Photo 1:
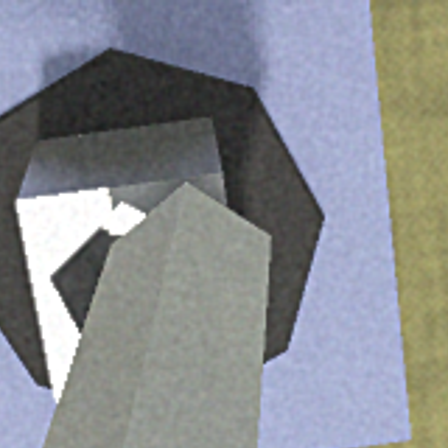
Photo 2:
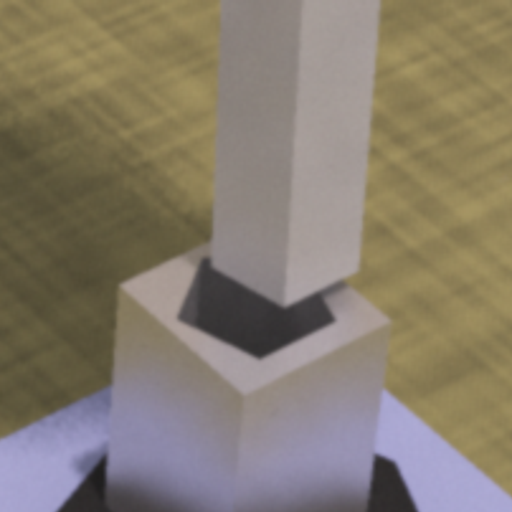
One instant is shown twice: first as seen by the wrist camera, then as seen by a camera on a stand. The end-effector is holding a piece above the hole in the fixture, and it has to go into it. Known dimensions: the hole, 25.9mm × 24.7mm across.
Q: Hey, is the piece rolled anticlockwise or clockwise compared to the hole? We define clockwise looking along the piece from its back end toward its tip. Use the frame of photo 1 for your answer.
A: clockwise

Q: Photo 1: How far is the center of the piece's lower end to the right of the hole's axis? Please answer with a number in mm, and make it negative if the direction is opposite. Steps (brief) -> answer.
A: Tip at (193, 265), hole at (137, 292)
Gap along the axis ≈ 3.7 mm
Pushed straight in, it lands at (192, 259)
Its miss has a component of 56.5 px to the right
Scale that way ≈ 6.58 px/mm
Offset = 56.5 / 6.58 = 8.6 mm
Answer: 8.6

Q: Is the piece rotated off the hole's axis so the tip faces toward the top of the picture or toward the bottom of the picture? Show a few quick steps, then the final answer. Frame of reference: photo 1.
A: Tip at (193, 265)
50 mm back along its center line: (170, 387)
If it were straight, that would be at (202, 364)
The difference has a component of 22.2 px toward the bottom of the picture
At about 7.81 px/mm, that's 22.2 / 7.81 = 2.8 mm
Its back end leans asin(2.8 / 50) = 3° that way, so its tip points toward the top of the picture
Answer: up

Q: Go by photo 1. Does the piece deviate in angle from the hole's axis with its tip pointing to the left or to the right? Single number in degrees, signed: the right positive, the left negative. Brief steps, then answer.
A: Tip at (193, 265)
50 mm back along its center line: (170, 387)
If it were straight, that would be at (202, 364)
The difference has a component of 33.4 px to the left
At about 8.07 px/mm, that's 33.4 / 8.07 = 4.1 mm
Its back end leans asin(4.1 / 50) = 5° that way, so its tip points to the right
Answer: 5

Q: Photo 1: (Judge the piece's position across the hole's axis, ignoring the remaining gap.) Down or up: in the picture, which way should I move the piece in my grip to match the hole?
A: down

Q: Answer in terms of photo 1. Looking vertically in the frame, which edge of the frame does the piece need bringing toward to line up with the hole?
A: The bottom edge

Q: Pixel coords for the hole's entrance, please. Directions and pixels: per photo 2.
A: (254, 302)

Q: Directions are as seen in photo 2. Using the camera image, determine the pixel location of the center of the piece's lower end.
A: (285, 251)

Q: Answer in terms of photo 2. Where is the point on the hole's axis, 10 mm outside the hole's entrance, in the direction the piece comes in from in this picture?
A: (259, 255)

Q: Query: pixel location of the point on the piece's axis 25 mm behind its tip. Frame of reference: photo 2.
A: (291, 140)

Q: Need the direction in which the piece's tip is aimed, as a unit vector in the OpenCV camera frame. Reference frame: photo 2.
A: [0.00, 0.62, 0.78]

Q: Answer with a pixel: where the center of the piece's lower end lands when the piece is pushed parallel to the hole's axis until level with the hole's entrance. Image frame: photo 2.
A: (283, 269)
